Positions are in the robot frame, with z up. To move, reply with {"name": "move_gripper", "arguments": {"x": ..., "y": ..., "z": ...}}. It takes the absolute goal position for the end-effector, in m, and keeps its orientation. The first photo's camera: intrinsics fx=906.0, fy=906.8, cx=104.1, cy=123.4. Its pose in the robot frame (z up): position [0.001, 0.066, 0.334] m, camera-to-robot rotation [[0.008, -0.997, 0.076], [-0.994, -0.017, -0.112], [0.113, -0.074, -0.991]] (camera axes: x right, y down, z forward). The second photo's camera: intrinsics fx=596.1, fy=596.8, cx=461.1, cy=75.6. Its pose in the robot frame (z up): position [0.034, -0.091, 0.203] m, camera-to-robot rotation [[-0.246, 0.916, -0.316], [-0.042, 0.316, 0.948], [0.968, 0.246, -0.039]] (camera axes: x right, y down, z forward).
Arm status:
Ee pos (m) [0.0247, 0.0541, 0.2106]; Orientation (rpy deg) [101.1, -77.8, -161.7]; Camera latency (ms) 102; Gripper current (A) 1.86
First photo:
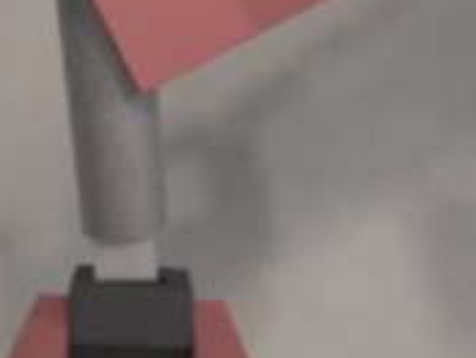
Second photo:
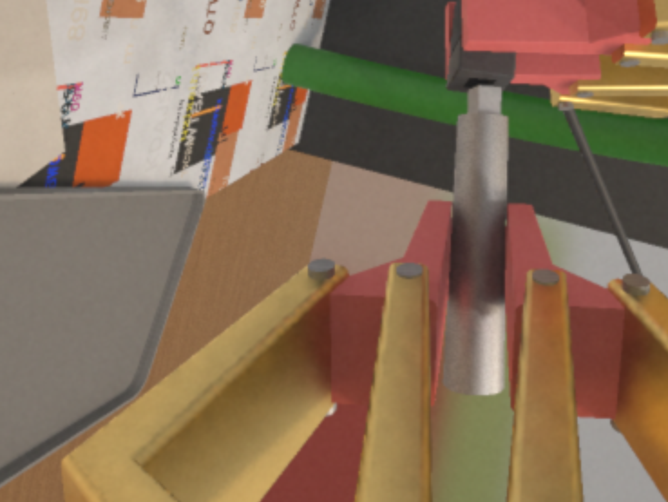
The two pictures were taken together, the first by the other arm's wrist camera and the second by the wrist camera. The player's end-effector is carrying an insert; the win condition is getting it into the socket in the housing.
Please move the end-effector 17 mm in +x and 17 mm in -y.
{"name": "move_gripper", "arguments": {"x": 0.0417, "y": 0.0371, "z": 0.2106}}
